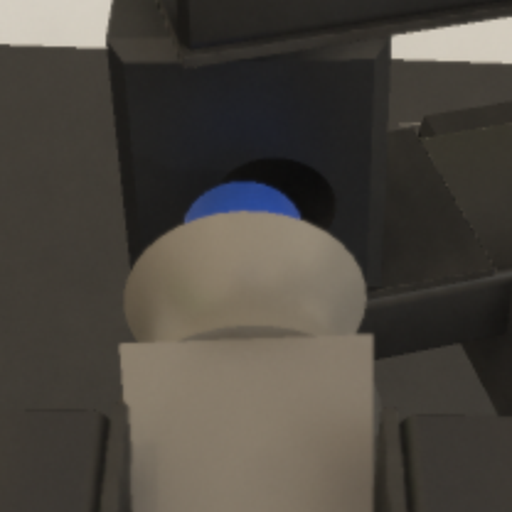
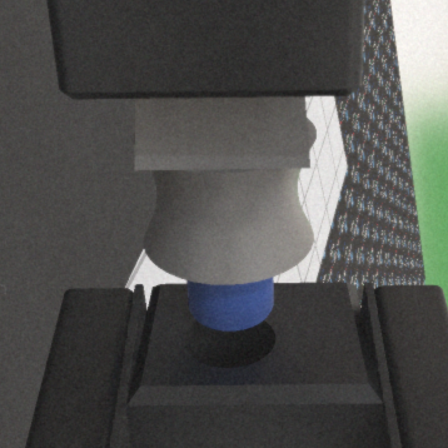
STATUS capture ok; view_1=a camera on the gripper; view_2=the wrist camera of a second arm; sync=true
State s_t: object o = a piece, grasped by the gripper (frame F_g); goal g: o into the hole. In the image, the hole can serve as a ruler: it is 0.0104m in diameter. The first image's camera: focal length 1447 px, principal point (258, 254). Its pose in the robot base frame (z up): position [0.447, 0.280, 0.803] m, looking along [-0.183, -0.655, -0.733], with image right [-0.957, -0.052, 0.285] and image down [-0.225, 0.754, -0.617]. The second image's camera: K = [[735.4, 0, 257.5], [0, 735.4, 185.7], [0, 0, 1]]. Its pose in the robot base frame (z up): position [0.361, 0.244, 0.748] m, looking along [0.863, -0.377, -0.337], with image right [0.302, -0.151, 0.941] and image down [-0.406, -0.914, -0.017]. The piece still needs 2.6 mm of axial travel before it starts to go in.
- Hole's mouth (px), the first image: (274, 207)
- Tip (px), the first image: (242, 226)
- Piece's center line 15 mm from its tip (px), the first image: (247, 353)
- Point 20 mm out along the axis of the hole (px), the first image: (274, 376)
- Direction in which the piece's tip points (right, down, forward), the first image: [-0.03, -0.65, 0.76]
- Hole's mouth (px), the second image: (230, 338)
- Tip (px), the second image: (231, 305)
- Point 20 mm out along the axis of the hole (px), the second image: (225, 177)
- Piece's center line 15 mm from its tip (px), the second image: (227, 190)
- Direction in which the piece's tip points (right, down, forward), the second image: [0.01, 0.89, 0.46]
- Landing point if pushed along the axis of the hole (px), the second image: (231, 324)
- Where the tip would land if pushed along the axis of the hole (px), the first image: (243, 206)
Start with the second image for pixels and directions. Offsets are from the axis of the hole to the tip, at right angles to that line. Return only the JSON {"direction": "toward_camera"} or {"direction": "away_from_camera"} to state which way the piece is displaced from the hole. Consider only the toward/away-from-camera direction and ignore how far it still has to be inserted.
{"direction": "away_from_camera"}
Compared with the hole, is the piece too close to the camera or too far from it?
Too far
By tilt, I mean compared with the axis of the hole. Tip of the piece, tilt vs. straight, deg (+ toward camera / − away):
-2°
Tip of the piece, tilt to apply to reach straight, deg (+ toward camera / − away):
2°
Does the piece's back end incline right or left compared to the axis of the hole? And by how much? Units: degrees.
0 degrees
